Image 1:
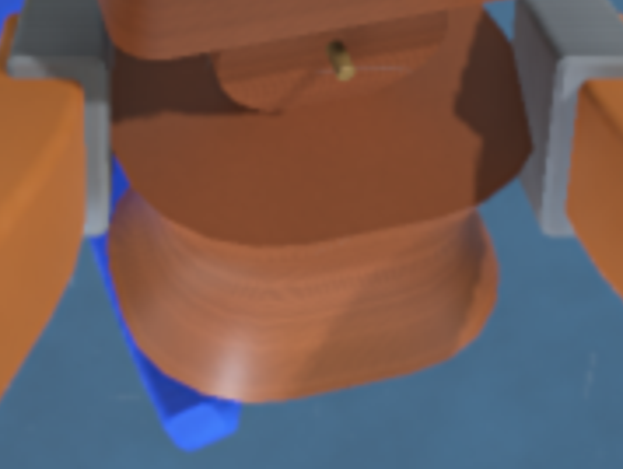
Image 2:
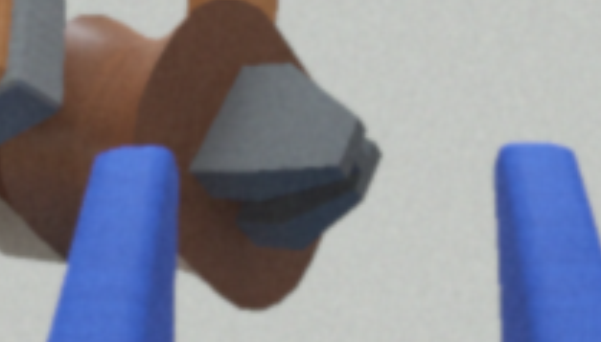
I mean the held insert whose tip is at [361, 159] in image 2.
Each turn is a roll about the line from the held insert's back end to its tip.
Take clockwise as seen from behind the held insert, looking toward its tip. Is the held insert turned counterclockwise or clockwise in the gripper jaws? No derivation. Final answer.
Counterclockwise

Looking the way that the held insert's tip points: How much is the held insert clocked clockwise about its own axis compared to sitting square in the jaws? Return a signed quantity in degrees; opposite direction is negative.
-14

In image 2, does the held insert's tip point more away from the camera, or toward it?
Toward

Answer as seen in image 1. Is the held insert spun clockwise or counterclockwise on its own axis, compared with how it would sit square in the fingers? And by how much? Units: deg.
Counterclockwise, 14°
